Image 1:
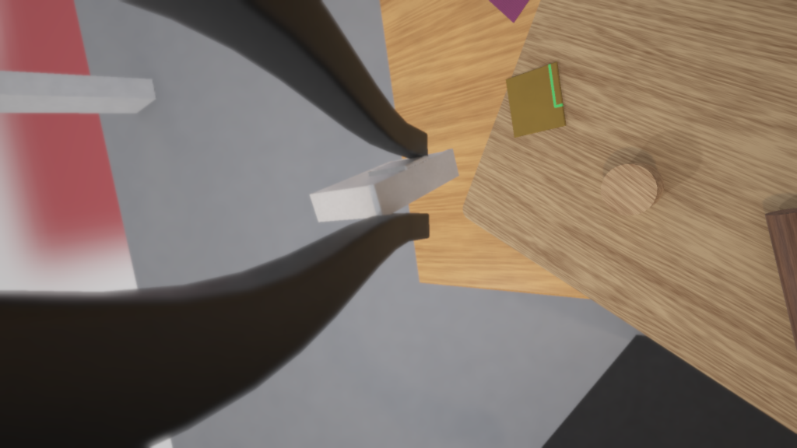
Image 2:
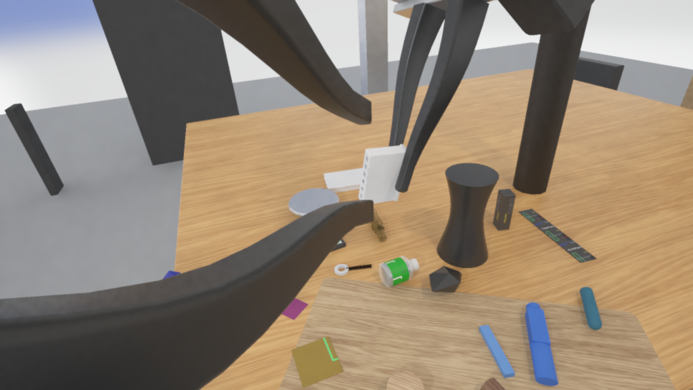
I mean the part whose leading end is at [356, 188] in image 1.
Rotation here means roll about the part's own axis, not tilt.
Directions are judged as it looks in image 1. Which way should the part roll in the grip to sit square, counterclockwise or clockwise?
clockwise
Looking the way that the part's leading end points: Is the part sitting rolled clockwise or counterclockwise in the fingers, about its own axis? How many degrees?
19° counterclockwise
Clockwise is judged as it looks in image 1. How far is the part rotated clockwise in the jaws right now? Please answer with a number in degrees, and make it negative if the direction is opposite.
-19
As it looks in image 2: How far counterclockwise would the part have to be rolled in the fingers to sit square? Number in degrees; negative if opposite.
19
